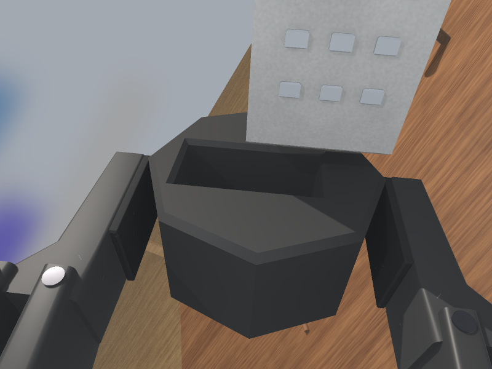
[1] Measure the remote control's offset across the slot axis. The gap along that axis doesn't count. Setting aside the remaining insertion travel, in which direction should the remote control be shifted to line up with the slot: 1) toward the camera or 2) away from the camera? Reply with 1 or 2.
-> 1
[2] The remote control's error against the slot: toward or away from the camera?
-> Away
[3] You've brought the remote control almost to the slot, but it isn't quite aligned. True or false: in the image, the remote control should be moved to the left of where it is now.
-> True
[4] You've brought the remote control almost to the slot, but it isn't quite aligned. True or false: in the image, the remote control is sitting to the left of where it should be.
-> False
